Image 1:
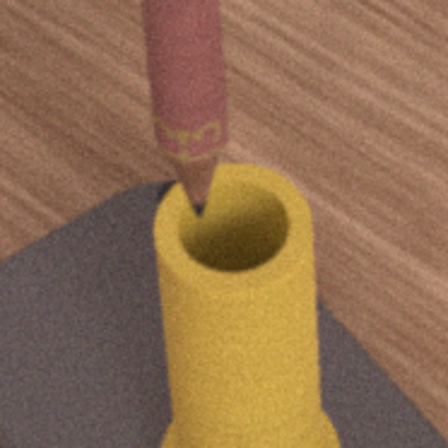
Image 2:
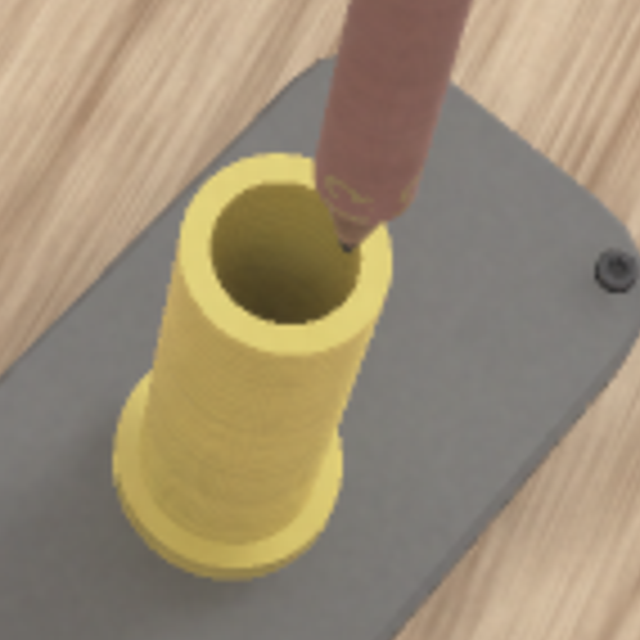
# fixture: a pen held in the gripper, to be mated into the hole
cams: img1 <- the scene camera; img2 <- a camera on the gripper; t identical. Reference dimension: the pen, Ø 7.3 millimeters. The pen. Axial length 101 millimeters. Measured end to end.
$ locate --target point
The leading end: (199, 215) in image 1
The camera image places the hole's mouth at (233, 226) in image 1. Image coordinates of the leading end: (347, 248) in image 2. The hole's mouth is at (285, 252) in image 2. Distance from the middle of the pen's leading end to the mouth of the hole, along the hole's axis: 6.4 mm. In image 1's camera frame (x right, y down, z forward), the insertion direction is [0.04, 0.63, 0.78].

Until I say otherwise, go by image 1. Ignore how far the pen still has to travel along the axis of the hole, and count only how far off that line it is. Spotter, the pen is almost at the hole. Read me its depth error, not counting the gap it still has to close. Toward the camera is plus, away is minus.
+2.8 mm
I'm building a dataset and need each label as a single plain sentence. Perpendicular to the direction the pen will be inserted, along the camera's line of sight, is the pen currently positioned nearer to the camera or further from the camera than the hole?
It is positioned nearer to the camera.
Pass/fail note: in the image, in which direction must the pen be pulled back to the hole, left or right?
Right
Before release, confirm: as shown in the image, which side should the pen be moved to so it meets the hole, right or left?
Right
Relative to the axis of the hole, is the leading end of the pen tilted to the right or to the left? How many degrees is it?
0 degrees
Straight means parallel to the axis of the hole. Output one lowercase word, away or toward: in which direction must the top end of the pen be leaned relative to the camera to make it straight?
toward
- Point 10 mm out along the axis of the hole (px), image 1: (229, 167)
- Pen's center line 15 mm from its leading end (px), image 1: (190, 119)
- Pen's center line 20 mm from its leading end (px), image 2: (377, 130)
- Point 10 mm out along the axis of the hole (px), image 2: (301, 196)
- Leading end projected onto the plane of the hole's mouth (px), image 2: (335, 283)
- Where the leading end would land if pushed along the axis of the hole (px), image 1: (202, 252)
